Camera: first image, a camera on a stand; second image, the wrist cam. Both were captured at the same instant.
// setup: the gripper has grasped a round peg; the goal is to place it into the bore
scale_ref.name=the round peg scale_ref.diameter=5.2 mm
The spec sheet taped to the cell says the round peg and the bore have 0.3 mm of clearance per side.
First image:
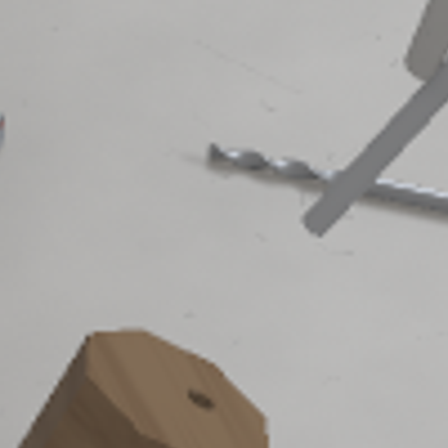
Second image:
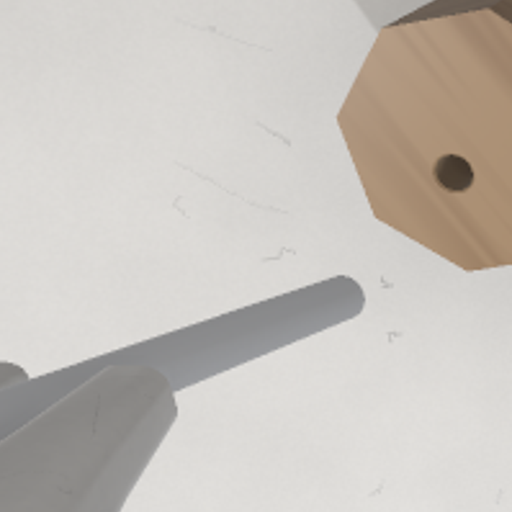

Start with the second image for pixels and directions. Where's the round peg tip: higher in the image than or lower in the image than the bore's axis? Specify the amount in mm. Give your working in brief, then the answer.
Tip at [345, 296], bore at [453, 173]
Gap along the axis ≈ 40.2 mm
Pushed straight in, it lands at [454, 181]
Its miss has a component of 7.7 px toward the bottom of the picture
Scale that way ≈ 6.39 px/mm
Offset = 7.7 / 6.39 = 1.2 mm
=> 1.2 mm lower

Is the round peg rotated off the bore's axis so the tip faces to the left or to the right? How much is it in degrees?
6° right

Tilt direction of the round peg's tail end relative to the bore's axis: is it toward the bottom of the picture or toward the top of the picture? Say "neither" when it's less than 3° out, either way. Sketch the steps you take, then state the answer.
Tip at [345, 296]
30 mm back along its center line: [159, 366]
If it were straight, that would be at [209, 440]
The difference has a component of 70.5 px toward the top of the picture
At about 9.98 px/mm, that's 70.5 / 9.98 = 7.1 mm
Its tail end leans asin(7.1 / 30) = 14° that way, so its tip points toward the bottom of the picture
=> up
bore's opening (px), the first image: [201, 399]
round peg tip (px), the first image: [313, 226]
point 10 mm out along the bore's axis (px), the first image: [228, 358]
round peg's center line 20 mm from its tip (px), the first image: [378, 155]
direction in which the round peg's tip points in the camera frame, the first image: [-0.49, 0.50, 0.71]
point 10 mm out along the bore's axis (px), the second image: [431, 196]
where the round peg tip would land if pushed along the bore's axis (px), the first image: [201, 396]
